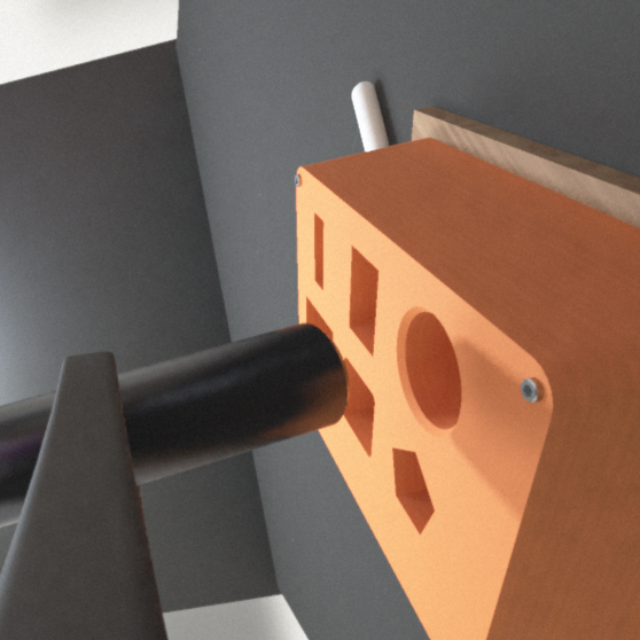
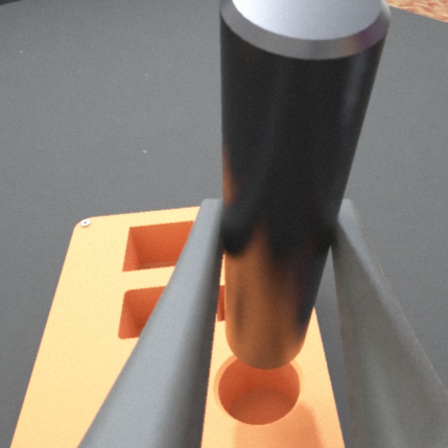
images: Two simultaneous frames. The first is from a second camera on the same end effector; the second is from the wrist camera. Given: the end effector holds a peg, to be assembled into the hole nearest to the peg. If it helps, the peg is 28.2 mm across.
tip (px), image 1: [320, 373]
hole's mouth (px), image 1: [425, 372]
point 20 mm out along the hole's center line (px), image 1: [347, 387]
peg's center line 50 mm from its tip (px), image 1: [144, 424]
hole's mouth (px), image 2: [259, 383]
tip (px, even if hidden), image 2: [265, 332]
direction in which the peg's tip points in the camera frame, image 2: [-0.07, 0.61, 0.79]
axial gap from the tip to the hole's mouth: 26.1 mm
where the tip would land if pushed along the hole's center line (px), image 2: [269, 376]
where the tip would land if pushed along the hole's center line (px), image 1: [422, 353]
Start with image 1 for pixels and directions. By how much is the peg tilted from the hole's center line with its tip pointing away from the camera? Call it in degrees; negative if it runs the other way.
+14.7
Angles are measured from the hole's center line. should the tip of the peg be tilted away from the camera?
no
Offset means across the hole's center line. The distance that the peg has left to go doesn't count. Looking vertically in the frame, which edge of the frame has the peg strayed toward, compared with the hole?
The top edge
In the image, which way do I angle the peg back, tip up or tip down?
Tip down
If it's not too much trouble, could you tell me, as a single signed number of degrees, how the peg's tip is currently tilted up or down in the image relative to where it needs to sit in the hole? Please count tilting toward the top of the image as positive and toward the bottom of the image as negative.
+5.1°
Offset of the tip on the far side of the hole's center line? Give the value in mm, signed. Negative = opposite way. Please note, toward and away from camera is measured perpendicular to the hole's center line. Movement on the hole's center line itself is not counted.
-0.3
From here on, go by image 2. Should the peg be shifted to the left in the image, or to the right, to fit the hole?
It should be shifted to the left.
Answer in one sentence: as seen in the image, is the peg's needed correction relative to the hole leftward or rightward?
Its needed correction is leftward.
